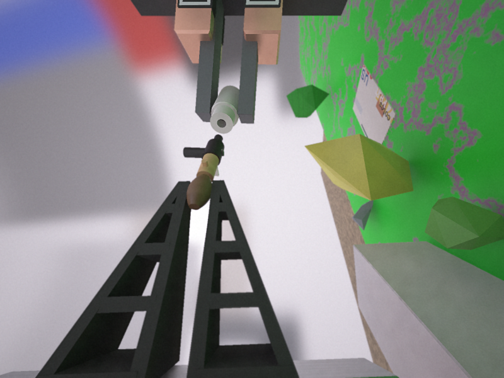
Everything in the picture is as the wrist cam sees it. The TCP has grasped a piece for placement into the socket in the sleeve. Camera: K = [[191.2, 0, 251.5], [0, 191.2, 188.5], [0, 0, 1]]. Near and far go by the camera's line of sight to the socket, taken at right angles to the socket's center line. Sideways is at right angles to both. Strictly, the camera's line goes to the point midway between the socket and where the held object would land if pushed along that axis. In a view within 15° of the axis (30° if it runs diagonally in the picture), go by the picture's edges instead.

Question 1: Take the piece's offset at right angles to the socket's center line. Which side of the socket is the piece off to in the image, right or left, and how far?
Right, 1.1 mm
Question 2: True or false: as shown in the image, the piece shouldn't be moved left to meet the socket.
False
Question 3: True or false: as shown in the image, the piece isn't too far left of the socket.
True
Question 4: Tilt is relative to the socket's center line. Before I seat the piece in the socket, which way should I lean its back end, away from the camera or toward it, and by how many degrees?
Away from the camera, by 1.8 degrees.
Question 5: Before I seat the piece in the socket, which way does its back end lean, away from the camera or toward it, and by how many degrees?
Toward the camera, by 1.8 degrees.
